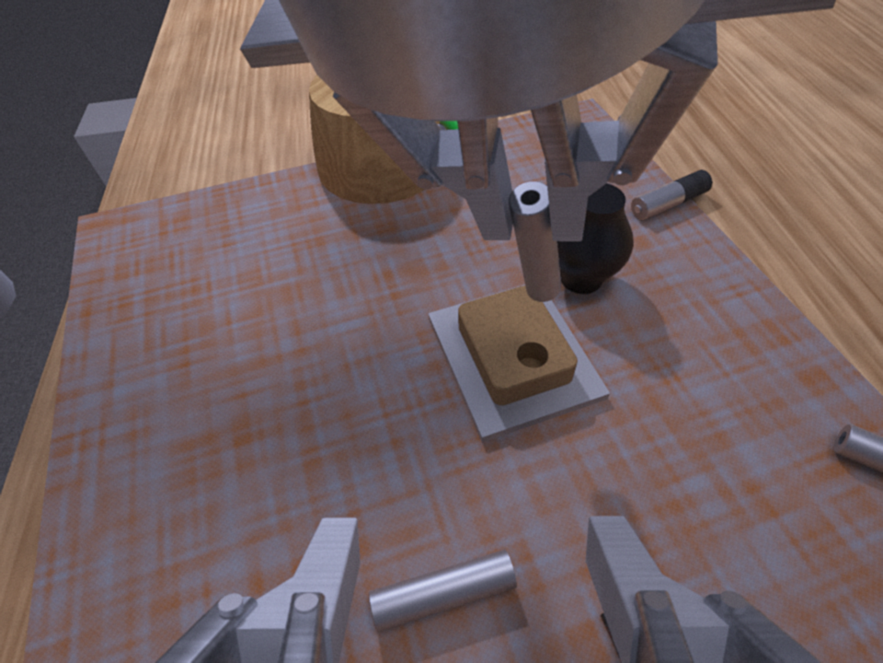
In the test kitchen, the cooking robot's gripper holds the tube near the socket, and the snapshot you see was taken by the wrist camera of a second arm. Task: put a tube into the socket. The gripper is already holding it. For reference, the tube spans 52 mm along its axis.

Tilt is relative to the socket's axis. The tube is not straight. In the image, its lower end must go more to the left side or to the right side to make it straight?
left
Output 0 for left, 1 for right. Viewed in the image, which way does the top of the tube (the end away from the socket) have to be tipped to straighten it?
1
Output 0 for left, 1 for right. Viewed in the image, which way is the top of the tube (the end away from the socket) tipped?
0
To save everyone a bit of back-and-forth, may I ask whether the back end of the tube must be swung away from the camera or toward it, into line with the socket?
Away
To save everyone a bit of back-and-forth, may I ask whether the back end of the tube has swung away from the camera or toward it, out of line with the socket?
Toward
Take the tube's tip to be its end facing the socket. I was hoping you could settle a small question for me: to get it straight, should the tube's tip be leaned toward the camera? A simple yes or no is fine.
Yes
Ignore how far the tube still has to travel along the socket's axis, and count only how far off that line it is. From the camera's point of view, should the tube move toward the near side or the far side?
Toward the near side.
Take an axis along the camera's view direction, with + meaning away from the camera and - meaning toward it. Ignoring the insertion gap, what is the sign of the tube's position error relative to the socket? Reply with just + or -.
+
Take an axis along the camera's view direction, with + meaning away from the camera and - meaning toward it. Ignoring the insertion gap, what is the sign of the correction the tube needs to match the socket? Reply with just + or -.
-
